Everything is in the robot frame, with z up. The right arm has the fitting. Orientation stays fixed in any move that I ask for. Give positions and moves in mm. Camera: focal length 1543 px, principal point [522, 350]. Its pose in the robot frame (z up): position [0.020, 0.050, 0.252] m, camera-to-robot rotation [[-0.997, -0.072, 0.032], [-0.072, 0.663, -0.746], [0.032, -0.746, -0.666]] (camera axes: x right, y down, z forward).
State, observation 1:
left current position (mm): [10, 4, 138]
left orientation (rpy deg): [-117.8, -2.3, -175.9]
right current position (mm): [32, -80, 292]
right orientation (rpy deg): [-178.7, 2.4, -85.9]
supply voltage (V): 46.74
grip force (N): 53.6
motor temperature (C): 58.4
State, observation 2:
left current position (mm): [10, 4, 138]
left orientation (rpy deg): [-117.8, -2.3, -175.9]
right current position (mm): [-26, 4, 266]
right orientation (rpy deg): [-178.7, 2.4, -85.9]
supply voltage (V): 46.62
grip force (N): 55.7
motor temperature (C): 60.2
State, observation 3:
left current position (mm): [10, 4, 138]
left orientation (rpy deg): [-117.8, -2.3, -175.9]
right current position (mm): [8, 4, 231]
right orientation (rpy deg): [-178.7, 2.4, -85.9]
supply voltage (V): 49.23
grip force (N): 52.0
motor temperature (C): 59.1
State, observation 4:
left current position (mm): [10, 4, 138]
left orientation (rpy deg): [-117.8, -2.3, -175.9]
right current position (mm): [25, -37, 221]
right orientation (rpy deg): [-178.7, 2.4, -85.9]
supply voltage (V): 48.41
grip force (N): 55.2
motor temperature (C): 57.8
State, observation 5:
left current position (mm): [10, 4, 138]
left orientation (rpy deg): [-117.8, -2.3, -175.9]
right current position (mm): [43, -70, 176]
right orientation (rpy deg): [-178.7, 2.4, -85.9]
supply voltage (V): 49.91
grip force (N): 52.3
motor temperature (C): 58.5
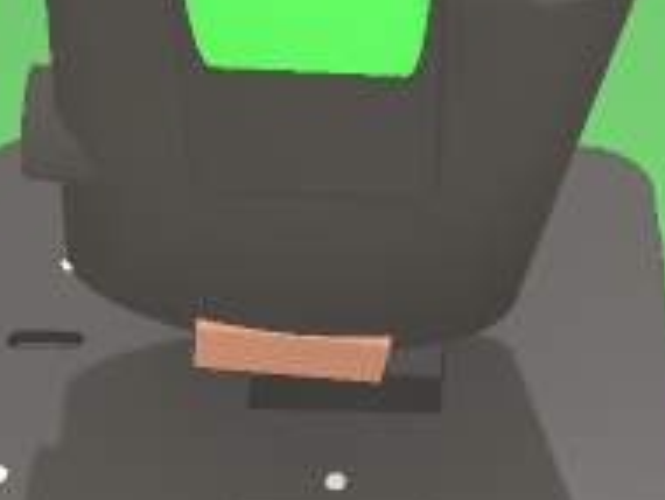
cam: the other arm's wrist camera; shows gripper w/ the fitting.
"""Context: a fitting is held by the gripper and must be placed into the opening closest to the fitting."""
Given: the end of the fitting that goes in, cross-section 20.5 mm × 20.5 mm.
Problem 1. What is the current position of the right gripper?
[43, -70, 176]
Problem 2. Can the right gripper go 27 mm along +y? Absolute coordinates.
[43, -43, 176]
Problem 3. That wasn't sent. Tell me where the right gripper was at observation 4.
[25, -37, 221]
